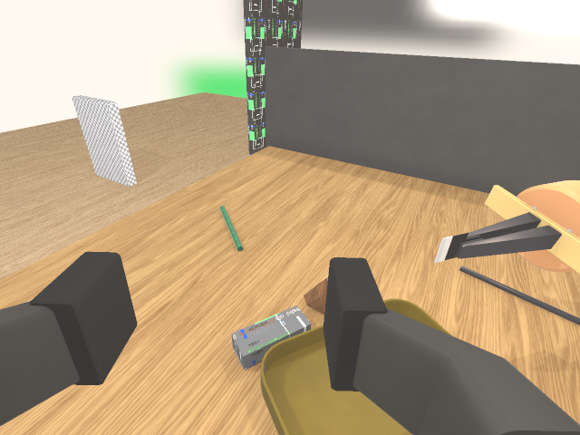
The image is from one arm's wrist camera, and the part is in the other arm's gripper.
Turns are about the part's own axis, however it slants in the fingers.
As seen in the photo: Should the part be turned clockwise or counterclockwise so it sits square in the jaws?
clockwise

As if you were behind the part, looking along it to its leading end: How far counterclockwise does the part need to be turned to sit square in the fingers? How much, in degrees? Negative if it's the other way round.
6
